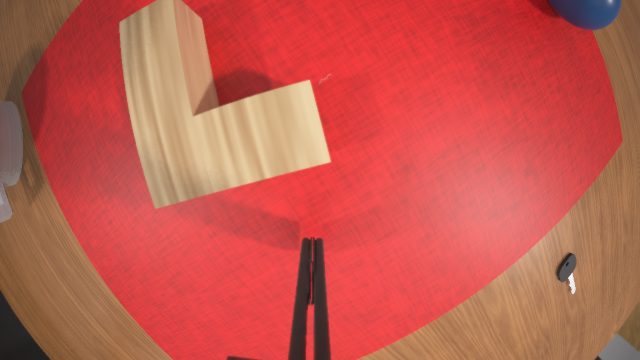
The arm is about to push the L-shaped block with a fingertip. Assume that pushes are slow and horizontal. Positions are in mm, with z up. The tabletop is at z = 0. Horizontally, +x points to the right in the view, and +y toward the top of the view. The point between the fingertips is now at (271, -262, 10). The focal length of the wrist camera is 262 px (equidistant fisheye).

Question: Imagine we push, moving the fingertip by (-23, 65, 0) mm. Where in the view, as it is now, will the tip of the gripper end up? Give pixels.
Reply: (254, 99)

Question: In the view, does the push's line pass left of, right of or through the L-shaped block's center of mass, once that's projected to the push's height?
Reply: Right of it

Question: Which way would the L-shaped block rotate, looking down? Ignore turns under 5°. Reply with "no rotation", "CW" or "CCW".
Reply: CCW

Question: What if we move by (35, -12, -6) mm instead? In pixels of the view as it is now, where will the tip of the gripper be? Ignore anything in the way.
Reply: (383, 266)
